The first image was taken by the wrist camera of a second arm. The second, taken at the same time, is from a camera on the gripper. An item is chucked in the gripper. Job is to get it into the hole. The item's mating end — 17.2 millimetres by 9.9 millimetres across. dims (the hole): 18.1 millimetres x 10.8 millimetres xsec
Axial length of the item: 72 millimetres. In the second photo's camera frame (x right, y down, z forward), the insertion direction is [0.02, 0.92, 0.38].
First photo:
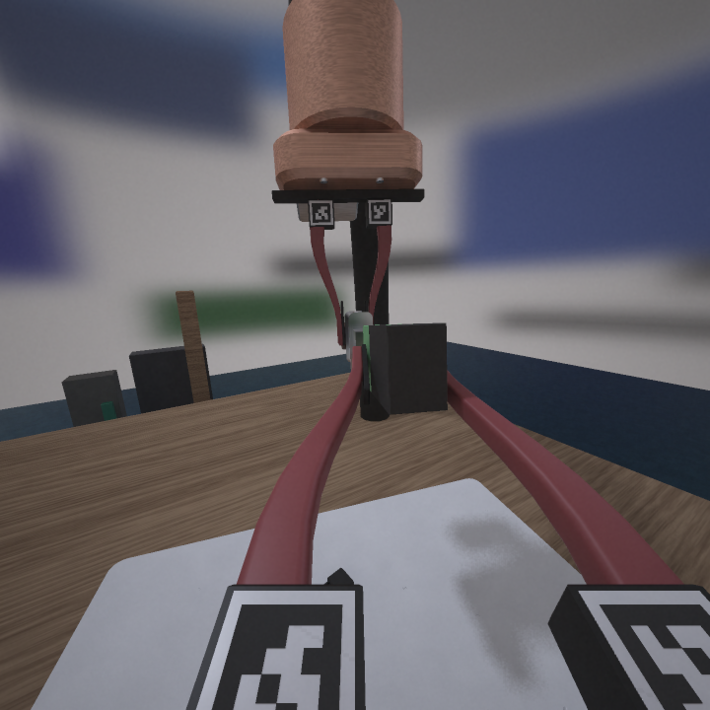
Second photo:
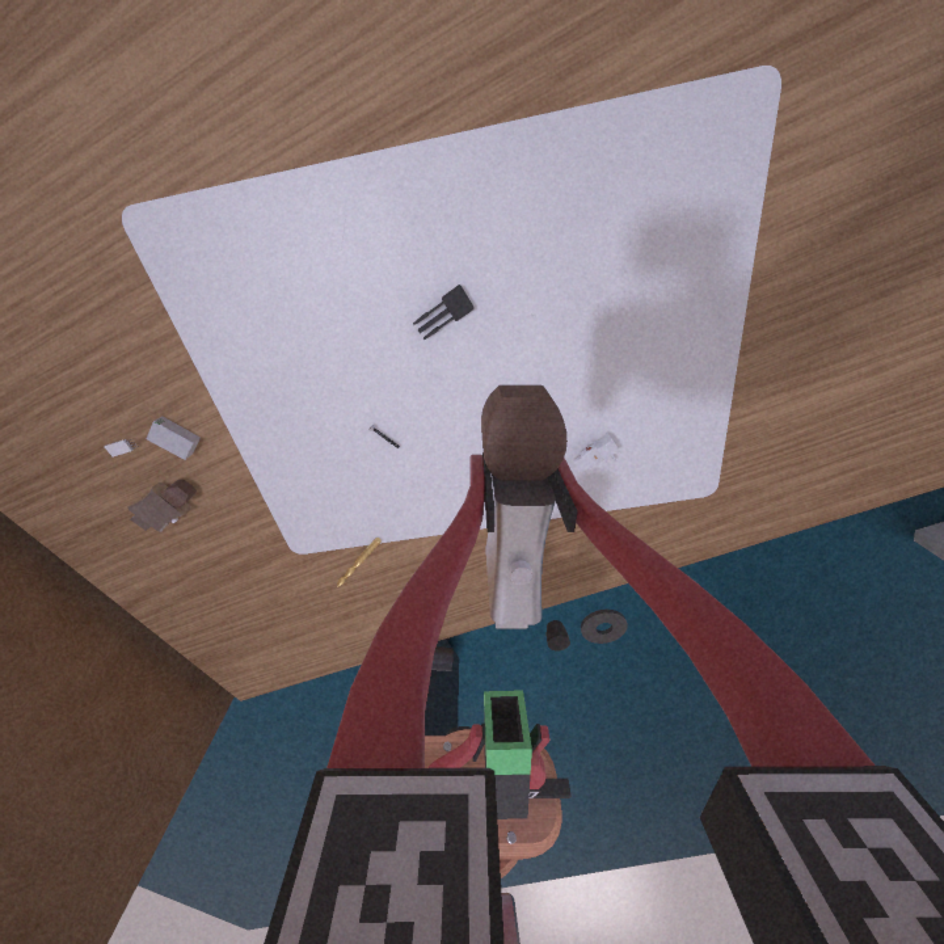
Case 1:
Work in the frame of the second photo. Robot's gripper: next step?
Tilt the item's back end 4° away from the viewer, pivoting on its tip. Then slide it straight in.
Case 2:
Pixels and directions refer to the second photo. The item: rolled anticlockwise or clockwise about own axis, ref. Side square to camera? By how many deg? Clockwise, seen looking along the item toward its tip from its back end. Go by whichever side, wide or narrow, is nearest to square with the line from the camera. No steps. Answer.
8° anticlockwise
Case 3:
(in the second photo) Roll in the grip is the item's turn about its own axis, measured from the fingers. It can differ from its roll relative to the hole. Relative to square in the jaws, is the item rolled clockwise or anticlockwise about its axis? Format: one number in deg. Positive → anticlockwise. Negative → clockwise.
0
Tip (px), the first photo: (364, 346)
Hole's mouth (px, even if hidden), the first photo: (383, 354)
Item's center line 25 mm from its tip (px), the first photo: (359, 340)
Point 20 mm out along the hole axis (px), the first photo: (374, 350)
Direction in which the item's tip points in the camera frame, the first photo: [0.10, 0.16, -0.98]
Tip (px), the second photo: (508, 608)
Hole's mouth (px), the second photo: (506, 718)
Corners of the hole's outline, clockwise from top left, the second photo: (490, 696), (517, 696), (523, 742), (493, 742)
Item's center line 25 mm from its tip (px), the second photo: (513, 546)
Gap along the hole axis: 51.6 mm
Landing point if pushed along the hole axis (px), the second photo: (506, 717)
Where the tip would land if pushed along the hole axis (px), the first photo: (384, 354)
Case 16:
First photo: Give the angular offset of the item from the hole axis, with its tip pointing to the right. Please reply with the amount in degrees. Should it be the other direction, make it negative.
-1
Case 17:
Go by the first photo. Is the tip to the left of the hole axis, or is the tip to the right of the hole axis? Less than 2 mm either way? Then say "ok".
ok
